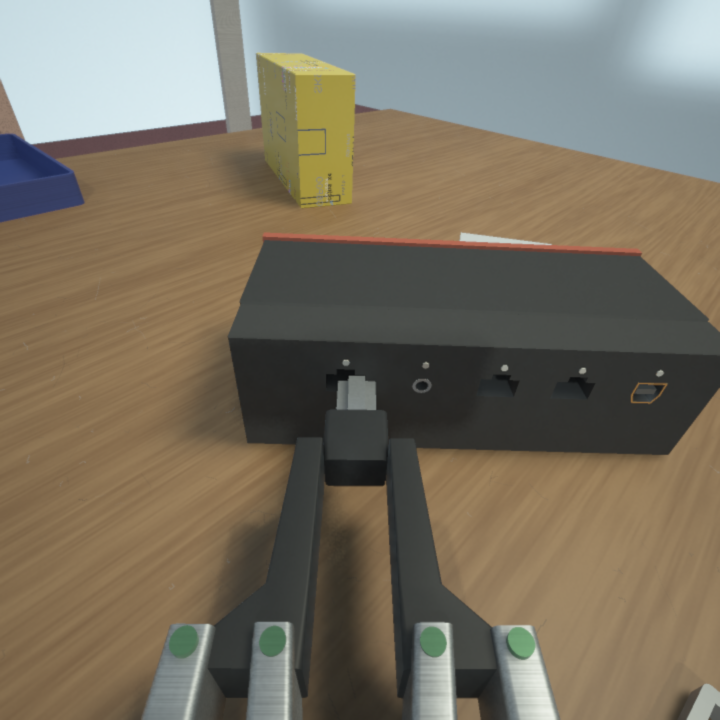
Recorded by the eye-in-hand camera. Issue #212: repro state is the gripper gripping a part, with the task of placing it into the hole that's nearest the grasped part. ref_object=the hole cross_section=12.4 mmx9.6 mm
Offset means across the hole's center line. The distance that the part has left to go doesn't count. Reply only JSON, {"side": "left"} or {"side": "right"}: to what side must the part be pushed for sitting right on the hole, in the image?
{"side": "left"}
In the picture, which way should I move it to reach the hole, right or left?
left
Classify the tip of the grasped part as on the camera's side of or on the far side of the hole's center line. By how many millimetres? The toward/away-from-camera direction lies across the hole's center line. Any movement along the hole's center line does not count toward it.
1.8 mm to the far side
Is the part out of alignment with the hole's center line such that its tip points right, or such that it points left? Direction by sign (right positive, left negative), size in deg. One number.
0.0
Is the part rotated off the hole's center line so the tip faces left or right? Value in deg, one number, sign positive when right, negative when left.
0.0
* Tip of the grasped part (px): (356, 388)
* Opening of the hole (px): (345, 383)
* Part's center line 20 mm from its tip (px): (356, 436)
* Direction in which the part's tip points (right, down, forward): [0.00, -0.63, 0.78]
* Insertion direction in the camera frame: [0.00, -0.63, 0.78]
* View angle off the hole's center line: 42.6°
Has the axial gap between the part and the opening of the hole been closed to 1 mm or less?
Yes
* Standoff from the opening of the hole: 0.2 mm
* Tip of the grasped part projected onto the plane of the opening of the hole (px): (356, 387)
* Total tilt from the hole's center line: 0.0°
